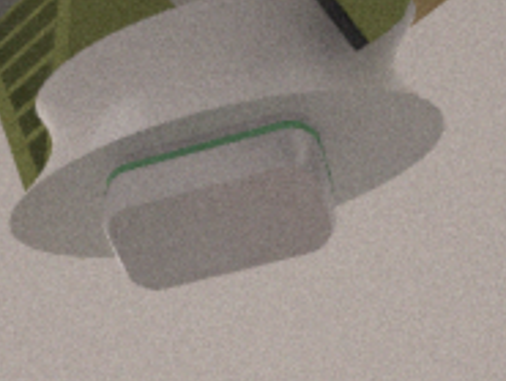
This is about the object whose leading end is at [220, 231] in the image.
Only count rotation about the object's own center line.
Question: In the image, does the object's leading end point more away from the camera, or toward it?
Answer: Toward

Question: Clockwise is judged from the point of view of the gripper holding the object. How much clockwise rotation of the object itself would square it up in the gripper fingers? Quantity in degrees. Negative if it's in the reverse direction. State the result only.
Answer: 23

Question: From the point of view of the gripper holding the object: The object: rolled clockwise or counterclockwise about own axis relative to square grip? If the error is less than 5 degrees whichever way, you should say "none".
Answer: Counterclockwise
